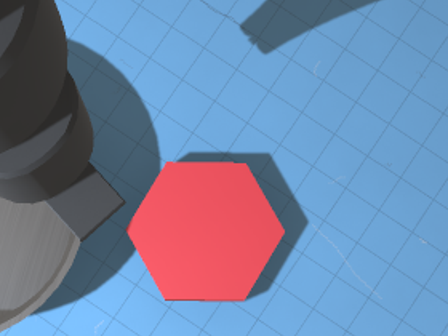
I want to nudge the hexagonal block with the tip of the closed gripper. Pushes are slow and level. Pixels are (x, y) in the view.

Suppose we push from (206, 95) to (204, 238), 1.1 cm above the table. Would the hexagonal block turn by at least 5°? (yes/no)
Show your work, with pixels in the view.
In the view, it goes mostly down.
The center of mass is at (205, 232).
The push's line passes through the center of mass.
Pushing down, through the center of mass, slides it with almost no turn.
Answer: no
